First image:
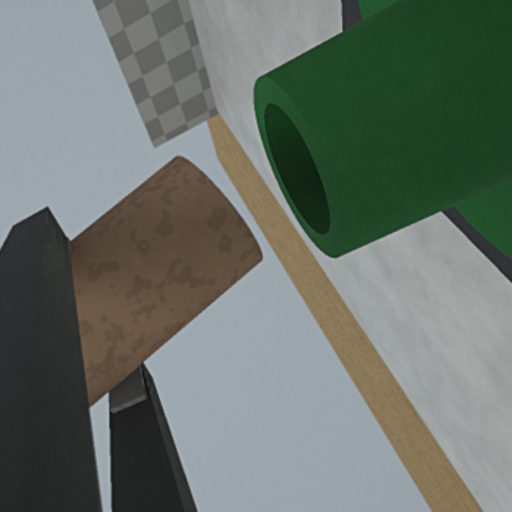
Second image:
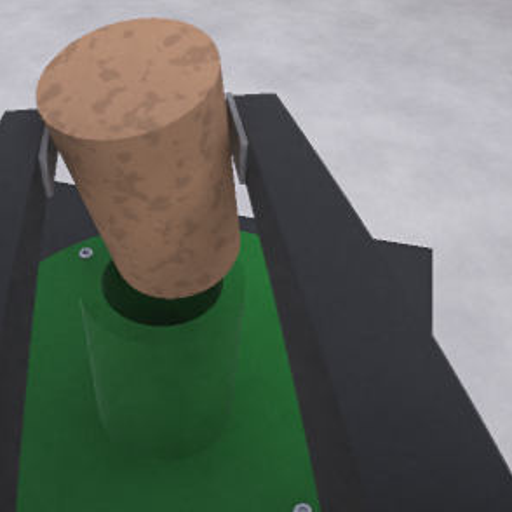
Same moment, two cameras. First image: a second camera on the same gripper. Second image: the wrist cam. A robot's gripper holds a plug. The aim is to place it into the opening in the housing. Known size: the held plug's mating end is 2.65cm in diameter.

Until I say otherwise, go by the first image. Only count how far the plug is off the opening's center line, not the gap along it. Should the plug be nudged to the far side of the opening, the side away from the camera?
Yes
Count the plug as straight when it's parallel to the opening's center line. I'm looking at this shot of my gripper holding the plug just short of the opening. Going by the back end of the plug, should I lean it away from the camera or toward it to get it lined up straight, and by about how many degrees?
Away from the camera, 5°
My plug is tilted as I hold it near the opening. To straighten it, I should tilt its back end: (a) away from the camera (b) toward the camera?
a
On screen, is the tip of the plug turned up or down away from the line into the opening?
up
